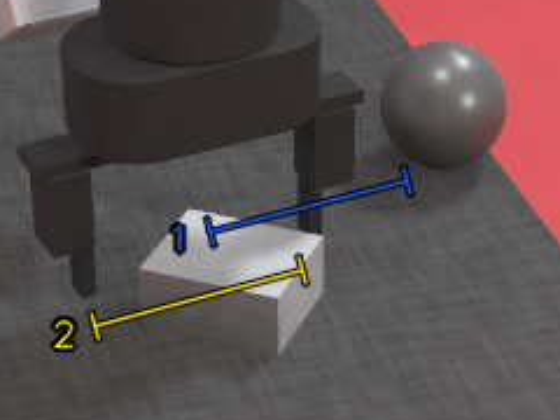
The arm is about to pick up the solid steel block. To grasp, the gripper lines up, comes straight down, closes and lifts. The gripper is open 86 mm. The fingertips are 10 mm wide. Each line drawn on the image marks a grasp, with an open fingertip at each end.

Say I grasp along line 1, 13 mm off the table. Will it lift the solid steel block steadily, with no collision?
No
